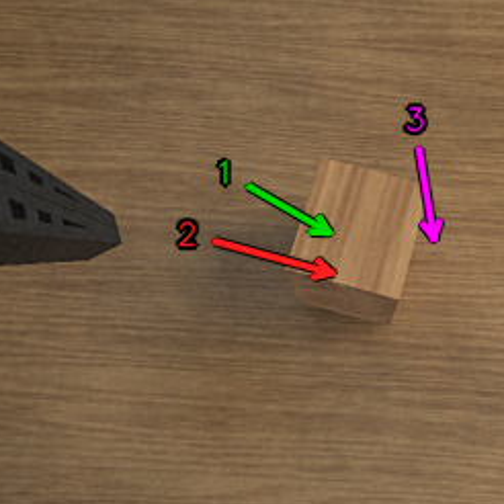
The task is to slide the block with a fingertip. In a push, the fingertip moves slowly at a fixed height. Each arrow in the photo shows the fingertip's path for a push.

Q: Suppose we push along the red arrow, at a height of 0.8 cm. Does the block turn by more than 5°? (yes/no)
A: yes
